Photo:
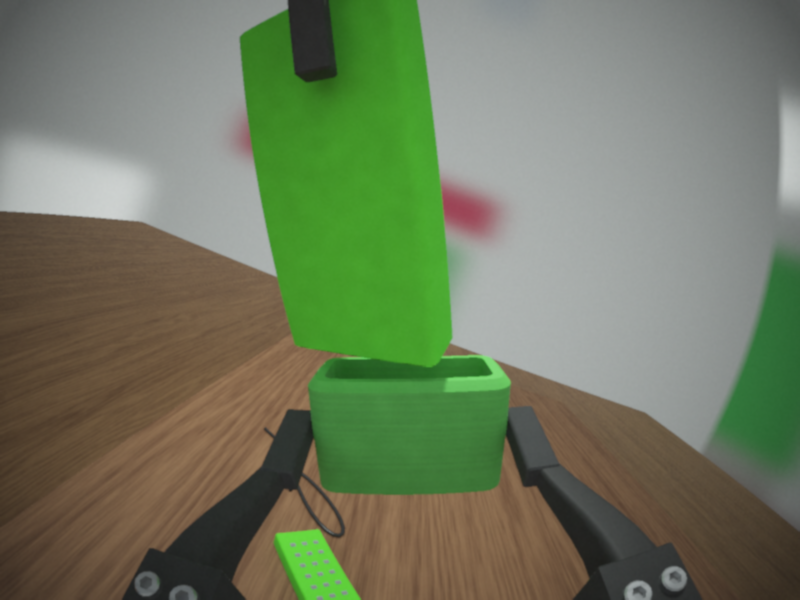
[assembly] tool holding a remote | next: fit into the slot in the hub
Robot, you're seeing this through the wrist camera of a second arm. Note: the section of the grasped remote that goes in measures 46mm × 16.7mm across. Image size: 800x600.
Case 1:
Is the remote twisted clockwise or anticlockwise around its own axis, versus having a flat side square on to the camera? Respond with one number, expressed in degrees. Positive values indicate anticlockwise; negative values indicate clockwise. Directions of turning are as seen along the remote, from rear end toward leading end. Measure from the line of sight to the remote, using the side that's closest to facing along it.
-33.4
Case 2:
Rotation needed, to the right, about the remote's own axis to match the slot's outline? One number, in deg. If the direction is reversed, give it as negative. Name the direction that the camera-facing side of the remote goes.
23.8
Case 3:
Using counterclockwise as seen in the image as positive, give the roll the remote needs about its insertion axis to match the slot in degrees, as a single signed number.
23.8
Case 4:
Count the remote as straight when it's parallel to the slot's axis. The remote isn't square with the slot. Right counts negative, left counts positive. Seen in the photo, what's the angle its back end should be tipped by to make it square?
-6.2°
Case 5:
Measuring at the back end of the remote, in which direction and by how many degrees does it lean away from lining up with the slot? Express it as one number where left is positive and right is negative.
+6.2°
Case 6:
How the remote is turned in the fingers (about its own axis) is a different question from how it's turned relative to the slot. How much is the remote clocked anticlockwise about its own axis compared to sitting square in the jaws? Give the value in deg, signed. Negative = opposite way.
-23.8
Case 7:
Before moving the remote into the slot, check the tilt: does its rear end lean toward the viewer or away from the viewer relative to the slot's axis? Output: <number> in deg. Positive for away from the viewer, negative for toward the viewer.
-13.9
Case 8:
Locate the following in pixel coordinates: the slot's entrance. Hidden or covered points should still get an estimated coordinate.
[408, 367]
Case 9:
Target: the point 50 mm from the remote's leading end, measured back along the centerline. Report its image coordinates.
[340, 165]
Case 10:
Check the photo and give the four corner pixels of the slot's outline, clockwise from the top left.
[335, 358], [482, 356], [495, 376], [322, 378]
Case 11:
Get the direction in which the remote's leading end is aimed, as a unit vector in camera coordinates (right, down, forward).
[0.12, 0.92, 0.38]
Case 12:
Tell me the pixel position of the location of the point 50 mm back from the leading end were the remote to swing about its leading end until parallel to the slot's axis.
[365, 168]
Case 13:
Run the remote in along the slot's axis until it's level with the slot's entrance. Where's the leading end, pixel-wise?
[370, 367]
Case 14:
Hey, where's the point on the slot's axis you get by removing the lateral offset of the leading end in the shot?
[408, 344]
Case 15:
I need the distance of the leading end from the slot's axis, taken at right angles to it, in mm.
11.2 mm
